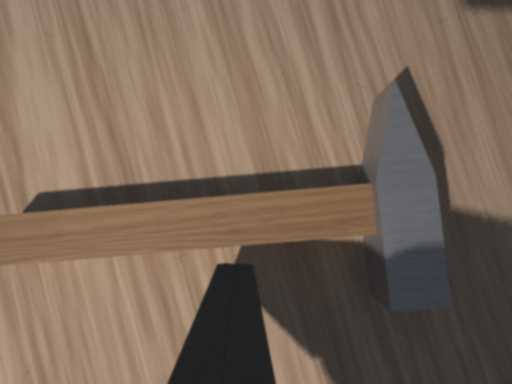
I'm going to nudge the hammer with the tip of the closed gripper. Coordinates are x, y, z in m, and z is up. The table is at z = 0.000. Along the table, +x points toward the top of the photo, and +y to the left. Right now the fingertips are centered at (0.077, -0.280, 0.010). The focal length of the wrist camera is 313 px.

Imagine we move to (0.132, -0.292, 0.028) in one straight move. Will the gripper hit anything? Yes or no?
Yes

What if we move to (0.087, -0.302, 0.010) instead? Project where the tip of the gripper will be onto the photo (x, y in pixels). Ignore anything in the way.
(289, 251)
